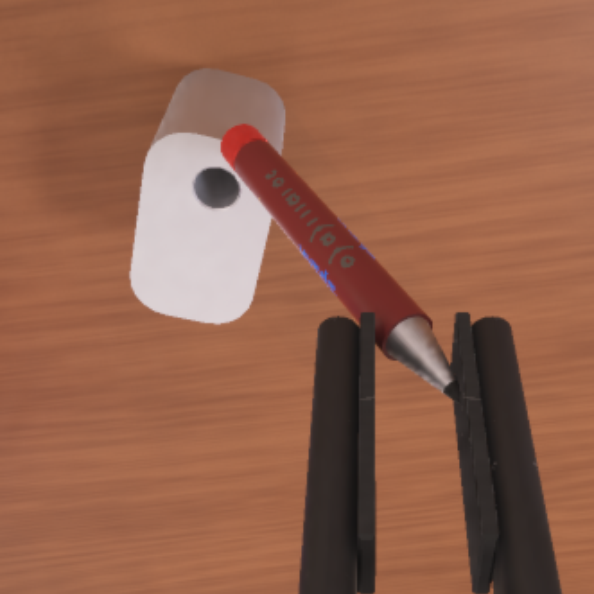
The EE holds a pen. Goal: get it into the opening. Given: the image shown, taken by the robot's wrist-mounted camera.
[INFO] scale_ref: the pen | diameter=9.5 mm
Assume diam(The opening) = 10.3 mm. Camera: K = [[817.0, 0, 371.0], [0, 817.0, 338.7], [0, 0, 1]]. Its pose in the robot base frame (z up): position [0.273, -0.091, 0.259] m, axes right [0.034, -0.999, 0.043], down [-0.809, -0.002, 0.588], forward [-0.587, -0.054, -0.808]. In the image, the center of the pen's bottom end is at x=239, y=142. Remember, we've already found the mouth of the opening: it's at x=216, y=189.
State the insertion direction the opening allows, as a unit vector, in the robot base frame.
[0.00, 0.00, -1.00]
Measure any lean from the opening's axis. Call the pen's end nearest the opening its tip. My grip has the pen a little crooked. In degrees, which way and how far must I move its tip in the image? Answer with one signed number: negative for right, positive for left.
-27.1°
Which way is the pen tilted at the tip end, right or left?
Left
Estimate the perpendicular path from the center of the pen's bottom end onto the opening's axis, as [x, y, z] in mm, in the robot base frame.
[-12.9, 6.3, 0.0]
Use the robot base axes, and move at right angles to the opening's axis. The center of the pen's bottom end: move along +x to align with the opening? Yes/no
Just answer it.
No
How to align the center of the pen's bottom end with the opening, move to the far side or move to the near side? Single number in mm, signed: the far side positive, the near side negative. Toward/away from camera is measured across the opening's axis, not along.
14
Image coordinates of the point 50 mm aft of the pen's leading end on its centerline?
x=346, y=266
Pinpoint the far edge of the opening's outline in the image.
x=211, y=208
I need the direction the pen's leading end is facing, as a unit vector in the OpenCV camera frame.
[-0.48, -0.59, 0.64]
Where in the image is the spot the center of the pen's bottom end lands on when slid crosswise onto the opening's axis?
x=214, y=196
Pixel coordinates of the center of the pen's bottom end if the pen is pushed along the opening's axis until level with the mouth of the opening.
x=240, y=136
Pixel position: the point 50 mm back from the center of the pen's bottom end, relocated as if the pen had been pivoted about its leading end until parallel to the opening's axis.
x=213, y=259
